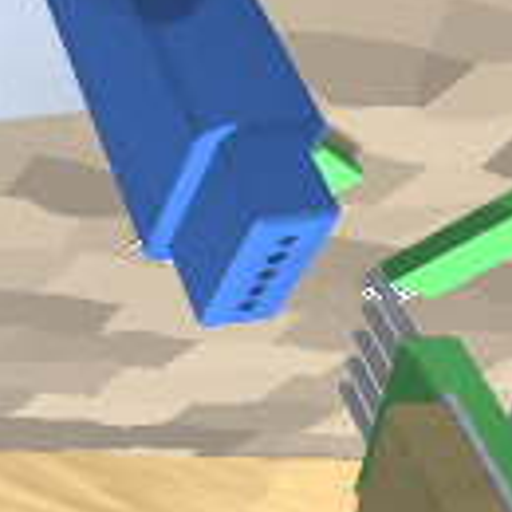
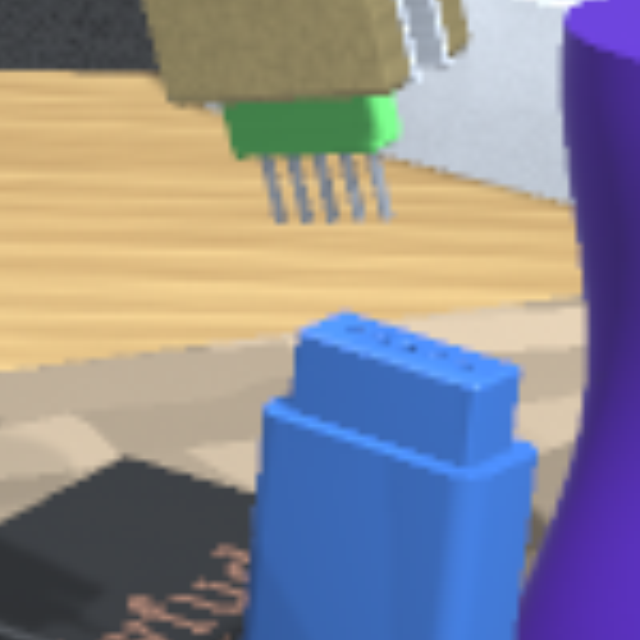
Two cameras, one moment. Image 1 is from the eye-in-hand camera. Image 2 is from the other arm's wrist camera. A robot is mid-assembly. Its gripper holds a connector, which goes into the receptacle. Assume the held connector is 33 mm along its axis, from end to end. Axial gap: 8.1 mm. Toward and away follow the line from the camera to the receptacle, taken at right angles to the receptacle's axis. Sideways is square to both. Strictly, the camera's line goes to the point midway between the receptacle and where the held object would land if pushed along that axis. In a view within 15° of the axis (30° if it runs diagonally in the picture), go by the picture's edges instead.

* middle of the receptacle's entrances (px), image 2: (408, 346)
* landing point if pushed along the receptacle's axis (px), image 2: (323, 318)
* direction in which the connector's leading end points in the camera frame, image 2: [0.26, 0.92, 0.31]
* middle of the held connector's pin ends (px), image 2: (333, 220)
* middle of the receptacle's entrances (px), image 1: (268, 275)
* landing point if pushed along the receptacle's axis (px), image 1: (304, 220)
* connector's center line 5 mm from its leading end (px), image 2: (319, 159)
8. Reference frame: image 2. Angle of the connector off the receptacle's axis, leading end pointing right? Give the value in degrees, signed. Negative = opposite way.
18
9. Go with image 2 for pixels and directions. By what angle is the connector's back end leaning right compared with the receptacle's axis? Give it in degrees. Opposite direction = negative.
-18
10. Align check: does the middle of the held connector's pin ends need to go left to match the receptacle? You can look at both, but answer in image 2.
no
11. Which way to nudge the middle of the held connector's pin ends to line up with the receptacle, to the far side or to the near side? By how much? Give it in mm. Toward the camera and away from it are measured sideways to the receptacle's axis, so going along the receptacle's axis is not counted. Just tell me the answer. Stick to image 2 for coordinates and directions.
4.5 mm to the near side
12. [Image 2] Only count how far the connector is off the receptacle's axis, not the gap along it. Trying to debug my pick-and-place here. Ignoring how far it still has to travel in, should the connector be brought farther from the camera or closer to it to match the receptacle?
Closer
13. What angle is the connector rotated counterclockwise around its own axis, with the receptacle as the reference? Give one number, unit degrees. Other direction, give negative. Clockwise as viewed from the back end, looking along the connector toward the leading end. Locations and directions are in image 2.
0
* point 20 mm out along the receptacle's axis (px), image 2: (436, 98)
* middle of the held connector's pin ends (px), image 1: (360, 333)
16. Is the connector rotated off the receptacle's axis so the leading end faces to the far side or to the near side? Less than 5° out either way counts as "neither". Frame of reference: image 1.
far side
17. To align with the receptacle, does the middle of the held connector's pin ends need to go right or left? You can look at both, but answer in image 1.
left
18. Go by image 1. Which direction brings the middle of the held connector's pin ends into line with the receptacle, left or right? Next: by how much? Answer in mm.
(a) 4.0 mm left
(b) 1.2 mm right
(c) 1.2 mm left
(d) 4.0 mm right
a
